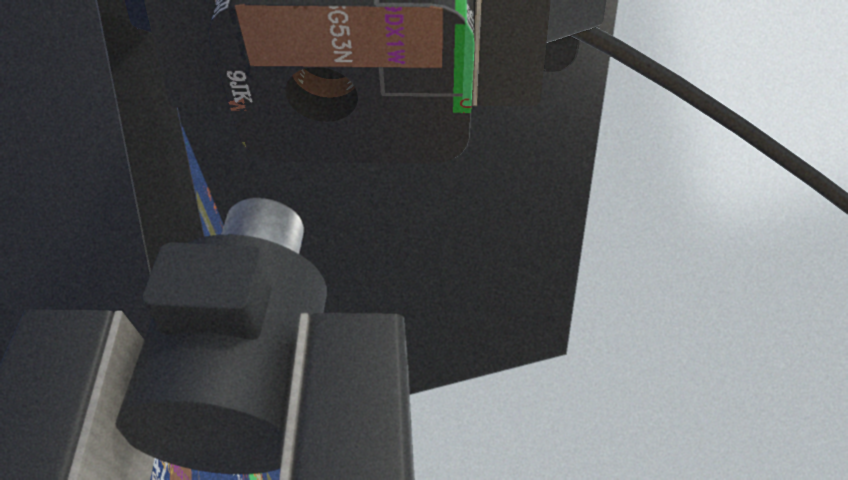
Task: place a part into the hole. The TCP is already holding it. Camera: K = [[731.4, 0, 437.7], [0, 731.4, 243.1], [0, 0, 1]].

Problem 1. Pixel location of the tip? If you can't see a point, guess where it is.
(266, 222)

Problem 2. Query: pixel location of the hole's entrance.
(321, 95)

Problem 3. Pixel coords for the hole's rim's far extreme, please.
(316, 120)

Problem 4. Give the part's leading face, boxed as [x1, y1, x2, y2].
[230, 198, 302, 244]

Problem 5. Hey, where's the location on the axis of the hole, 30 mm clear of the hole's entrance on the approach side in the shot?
(295, 264)

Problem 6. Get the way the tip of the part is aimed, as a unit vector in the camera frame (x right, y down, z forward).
[0.06, -0.78, 0.62]

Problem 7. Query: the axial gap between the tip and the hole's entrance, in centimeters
2.19

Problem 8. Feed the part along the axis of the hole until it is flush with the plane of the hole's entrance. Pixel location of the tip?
(288, 105)

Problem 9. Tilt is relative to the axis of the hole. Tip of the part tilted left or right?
Right

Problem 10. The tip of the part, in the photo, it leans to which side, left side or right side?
right

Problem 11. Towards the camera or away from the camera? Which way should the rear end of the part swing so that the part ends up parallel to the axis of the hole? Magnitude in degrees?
1 deg away

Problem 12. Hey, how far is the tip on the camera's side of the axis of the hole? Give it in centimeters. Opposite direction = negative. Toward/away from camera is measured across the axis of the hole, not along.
-0.33

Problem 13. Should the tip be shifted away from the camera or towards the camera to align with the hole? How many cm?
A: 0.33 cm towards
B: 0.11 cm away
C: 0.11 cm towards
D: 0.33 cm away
A
